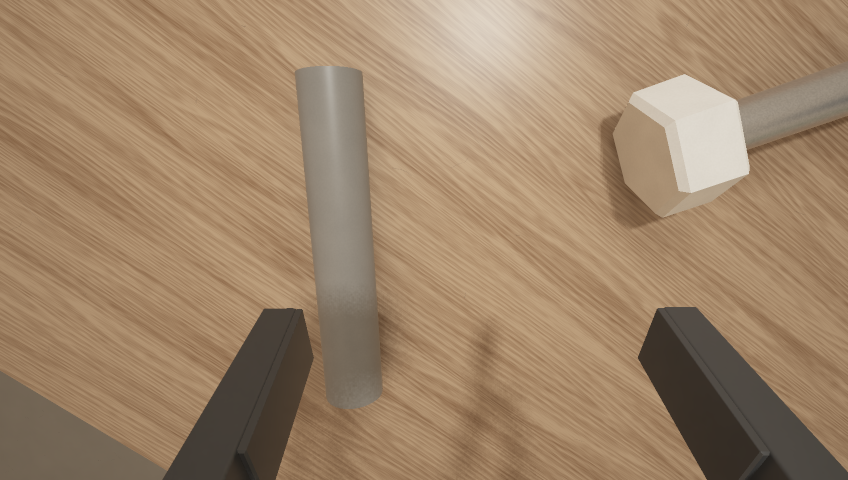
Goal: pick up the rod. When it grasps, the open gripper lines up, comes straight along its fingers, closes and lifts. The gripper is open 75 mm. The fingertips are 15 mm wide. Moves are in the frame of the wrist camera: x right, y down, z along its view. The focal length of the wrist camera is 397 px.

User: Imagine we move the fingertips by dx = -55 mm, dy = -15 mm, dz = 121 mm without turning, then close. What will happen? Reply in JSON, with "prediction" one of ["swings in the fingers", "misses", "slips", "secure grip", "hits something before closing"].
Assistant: {"prediction": "secure grip"}
